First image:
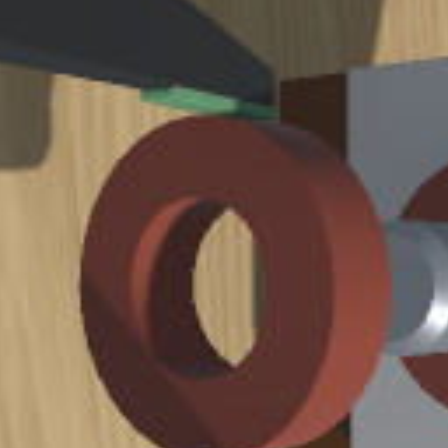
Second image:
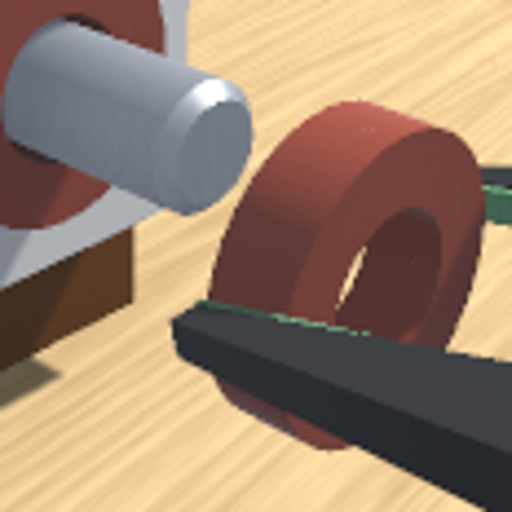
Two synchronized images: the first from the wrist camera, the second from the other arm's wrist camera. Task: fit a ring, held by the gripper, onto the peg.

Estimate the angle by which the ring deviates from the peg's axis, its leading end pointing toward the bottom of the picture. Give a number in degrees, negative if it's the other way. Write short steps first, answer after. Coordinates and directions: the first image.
Leading end at (257, 286)
10 mm back along its center line: (202, 288)
If it were straight, that would be at (202, 286)
The difference has a component of 1.8 px toward the bottom of the picture
At about 8.67 px/mm, that's 1.8 / 8.67 = 0.2 mm
Its back end leans asin(0.2 / 10) = 1° that way, so its leading end points toward the top of the picture
Final answer: -1
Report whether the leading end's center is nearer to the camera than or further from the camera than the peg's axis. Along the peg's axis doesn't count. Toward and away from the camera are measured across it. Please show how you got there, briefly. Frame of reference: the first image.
The first image: leading end at (257, 286), peg at (389, 288)
The second image: leading end at (314, 260), peg at (216, 153)
Let g be the gap along the axis, d the offset away from the first image's camera, and s the offset downward in the first image
s ≈ -0.4 mm
In the first image it looks 16.2 mm out along the axis: 0.55 g + 0.83 d = 16.2
In the second image it looks 15.7 mm out along the axis: 0.8 g + 0.33 d + 0.51 s = 15.7
Solving: g = 16.3 mm, d = 8.7 mm
Final answer: further
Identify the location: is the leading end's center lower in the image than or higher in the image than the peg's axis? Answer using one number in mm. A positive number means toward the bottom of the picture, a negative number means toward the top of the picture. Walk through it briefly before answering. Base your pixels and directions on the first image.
Leading end at (257, 286), peg at (389, 288)
Gap along the axis ≈ 16.5 mm
Pushed straight on, it lands at (336, 285)
Its miss has a component of 3.0 px toward the top of the picture
Scale that way ≈ 7.69 px/mm
Offset = 3.0 / 7.69 = 0.4 mm
Final answer: -0.4
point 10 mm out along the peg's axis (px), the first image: (343, 288)
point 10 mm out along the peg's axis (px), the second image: (277, 178)
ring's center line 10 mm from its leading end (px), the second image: (381, 289)
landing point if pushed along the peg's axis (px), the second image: (212, 214)
